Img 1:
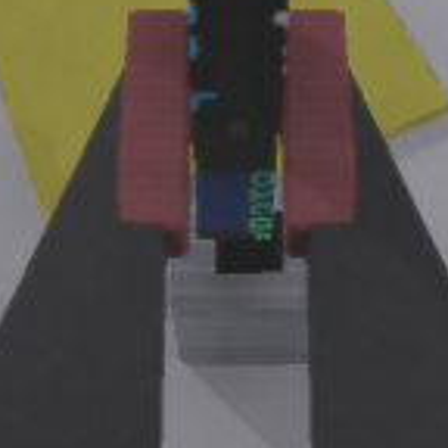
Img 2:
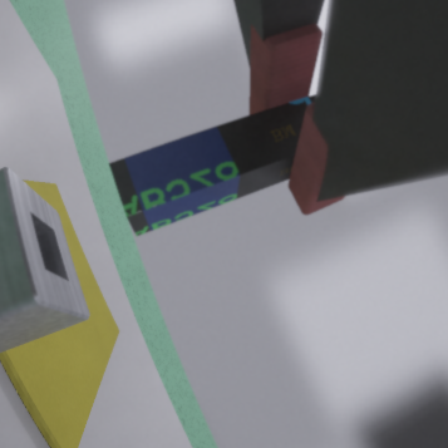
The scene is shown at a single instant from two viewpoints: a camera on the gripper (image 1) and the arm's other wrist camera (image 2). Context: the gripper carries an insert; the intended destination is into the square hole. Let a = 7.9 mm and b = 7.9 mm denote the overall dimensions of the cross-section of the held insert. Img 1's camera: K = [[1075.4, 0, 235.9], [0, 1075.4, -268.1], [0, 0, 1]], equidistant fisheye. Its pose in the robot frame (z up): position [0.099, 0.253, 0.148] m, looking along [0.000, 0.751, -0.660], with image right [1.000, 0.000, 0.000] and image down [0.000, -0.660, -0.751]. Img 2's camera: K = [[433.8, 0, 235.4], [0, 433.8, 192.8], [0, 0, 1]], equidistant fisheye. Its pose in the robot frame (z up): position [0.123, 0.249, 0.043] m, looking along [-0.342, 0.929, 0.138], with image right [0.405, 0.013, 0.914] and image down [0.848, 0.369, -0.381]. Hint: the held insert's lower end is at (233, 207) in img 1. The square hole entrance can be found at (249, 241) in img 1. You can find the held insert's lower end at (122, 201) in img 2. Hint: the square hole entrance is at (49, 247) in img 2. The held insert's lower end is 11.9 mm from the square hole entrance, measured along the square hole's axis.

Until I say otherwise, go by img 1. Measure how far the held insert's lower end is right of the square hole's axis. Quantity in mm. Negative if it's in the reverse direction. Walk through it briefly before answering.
Tip at (233, 207), square hole at (249, 241)
Gap along the axis ≈ 11.9 mm
Pushed straight in, it lands at (233, 246)
Its miss has a component of 15.6 px left
Scale that way ≈ 8.4 px/mm
Offset = 15.6 / 8.4 = 1.9 mm
Final answer: -1.9
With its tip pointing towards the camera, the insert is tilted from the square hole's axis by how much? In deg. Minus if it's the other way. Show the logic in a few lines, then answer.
If it were straight, the insert would be seen about 23° from end-on
It's seen about 28° from end-on
Its tail end leans 28 - 23 = 5° away from the camera, so its tip points towards the camera
Final answer: 5
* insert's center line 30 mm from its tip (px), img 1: (236, 51)
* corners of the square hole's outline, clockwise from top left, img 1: (215, 210), (283, 210), (285, 272), (214, 273)
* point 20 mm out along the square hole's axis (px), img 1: (251, 172)
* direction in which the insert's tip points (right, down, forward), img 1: [-0.01, 0.80, 0.60]
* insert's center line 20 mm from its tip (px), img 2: (258, 152)
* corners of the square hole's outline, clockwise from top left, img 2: (29, 211), (54, 229), (69, 281), (45, 269)
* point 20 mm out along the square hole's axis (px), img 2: (183, 191)
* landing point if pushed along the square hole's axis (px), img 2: (44, 234)
